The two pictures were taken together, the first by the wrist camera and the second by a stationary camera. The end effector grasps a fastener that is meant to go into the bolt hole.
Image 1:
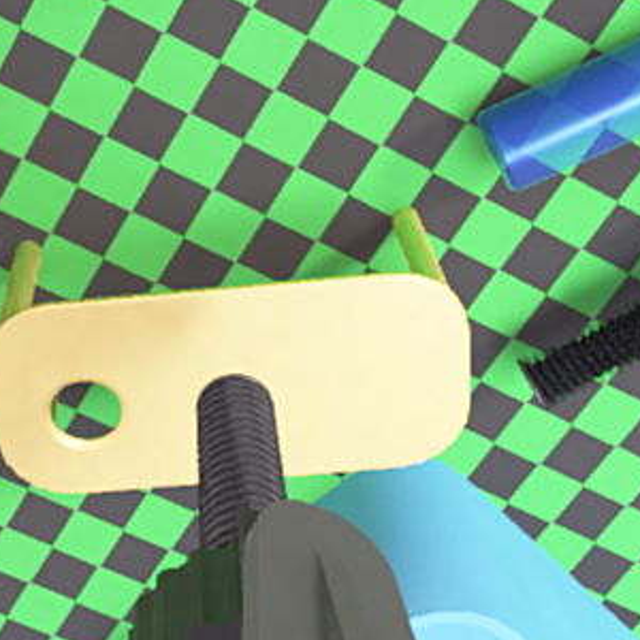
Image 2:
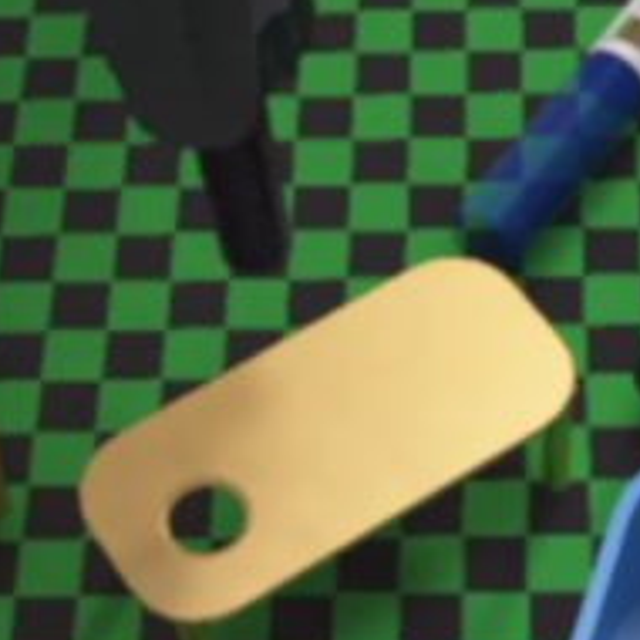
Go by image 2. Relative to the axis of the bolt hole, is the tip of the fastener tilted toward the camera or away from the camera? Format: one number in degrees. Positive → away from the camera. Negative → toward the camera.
0
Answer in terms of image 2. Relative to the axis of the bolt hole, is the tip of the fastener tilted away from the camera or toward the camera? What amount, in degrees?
0°
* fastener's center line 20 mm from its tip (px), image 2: (237, 157)
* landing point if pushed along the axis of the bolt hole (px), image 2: (280, 356)
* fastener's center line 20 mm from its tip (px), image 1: (242, 494)
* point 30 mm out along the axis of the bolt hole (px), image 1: (73, 531)
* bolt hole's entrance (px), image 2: (205, 517)
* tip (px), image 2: (256, 247)
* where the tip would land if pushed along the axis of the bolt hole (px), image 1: (226, 304)
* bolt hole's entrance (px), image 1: (85, 414)
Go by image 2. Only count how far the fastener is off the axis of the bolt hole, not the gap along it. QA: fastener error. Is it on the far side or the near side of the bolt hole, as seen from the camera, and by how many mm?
Far side, 27.2 mm
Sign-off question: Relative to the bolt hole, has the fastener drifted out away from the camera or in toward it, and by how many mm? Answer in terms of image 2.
Out away from the camera, 27.2 mm
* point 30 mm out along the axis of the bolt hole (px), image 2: (171, 414)
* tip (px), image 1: (234, 404)
